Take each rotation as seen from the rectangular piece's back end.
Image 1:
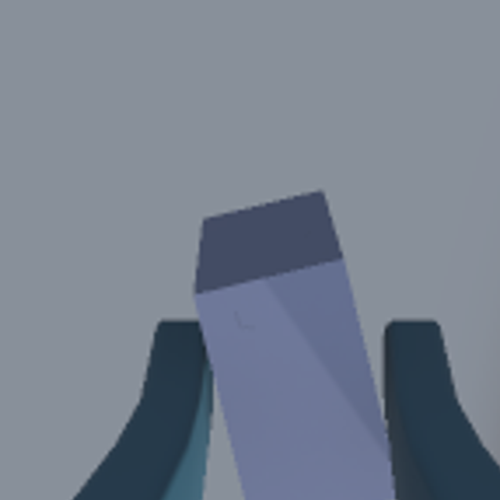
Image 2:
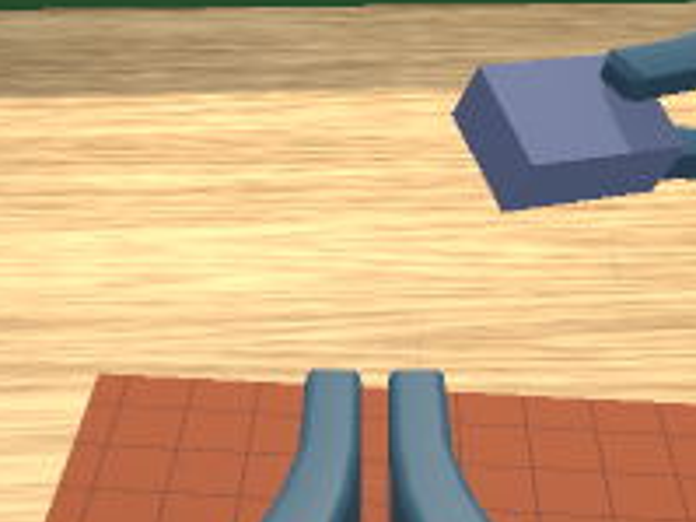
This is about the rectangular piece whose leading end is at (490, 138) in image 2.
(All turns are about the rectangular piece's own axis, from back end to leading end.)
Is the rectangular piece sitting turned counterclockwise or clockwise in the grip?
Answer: Counterclockwise
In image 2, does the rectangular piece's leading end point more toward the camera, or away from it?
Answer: Toward
